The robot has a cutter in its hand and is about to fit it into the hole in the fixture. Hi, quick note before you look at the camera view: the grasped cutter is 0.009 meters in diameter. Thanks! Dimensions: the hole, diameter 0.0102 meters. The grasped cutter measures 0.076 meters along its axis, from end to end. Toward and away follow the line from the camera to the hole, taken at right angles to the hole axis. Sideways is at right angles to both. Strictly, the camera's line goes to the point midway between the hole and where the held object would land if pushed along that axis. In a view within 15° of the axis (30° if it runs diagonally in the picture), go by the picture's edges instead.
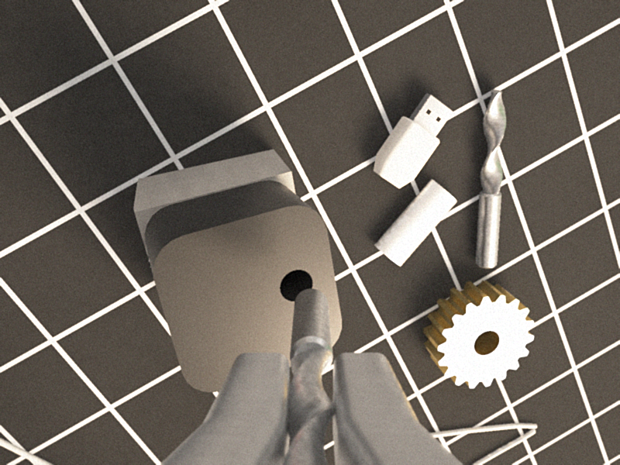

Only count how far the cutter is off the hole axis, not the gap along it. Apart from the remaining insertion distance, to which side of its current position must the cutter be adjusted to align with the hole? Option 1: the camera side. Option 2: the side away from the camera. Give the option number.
2

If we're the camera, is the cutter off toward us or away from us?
toward us

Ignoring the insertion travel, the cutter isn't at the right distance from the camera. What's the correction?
Move it farther from the camera.

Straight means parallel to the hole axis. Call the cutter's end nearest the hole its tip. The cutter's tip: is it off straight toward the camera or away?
Away, by 18°.

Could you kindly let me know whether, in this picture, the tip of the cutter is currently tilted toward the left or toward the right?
The tip is tilted toward the right.
